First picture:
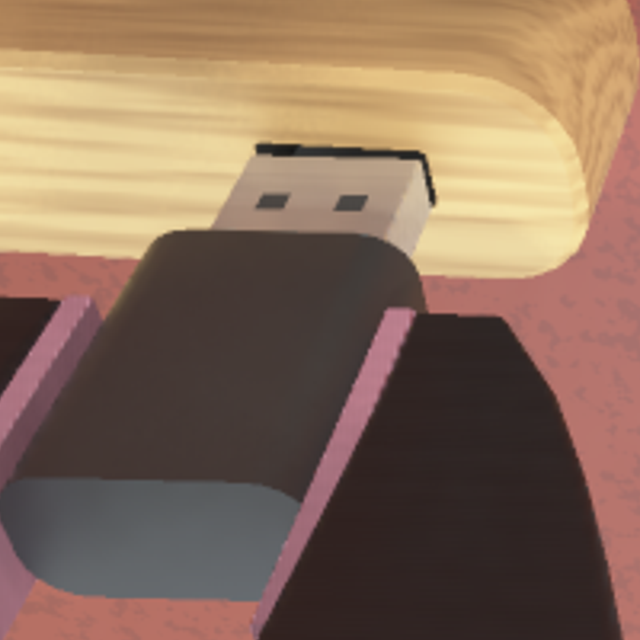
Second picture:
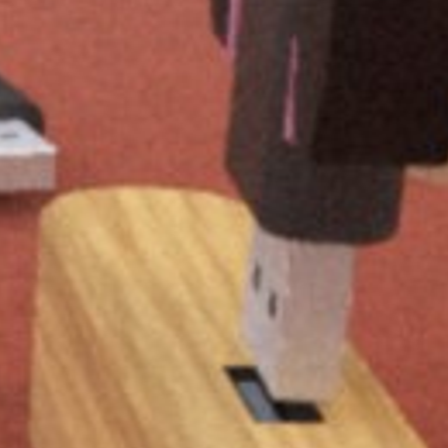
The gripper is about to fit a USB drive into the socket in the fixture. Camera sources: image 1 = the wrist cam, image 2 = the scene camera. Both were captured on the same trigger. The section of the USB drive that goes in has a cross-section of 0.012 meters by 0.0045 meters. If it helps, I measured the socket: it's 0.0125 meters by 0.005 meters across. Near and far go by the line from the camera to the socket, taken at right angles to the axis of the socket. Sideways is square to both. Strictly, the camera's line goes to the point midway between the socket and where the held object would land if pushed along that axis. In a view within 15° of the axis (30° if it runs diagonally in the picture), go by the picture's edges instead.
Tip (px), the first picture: [342, 182]
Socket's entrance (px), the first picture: [346, 175]
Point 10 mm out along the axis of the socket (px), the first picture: [299, 262]
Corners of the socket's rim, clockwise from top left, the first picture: [252, 142], [425, 151], [438, 207], [270, 198]
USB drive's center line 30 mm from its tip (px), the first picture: [198, 474]
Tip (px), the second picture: [287, 369]
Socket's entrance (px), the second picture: [273, 393]
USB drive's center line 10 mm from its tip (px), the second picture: [304, 232]
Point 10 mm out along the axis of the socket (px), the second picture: [283, 254]
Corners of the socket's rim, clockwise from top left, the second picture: [220, 364], [289, 364], [328, 423], [255, 424]
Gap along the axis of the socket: 1.9 mm
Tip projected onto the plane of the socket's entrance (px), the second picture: [285, 395]
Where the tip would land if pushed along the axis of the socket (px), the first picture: [350, 166]

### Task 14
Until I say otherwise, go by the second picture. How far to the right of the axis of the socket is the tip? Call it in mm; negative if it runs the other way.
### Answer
0.9

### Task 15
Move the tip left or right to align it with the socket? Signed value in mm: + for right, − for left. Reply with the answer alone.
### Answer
-0.9

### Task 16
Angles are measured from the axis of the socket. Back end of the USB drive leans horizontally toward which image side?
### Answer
Right

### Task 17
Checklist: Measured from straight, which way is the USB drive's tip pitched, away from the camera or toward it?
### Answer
The tip is pitched 2° away from the camera.

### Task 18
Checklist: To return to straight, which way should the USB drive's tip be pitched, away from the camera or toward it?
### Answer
The tip should be pitched 2° toward the camera.

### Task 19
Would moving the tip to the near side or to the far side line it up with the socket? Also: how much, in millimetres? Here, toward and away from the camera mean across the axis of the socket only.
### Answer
Far side, 0.3 mm
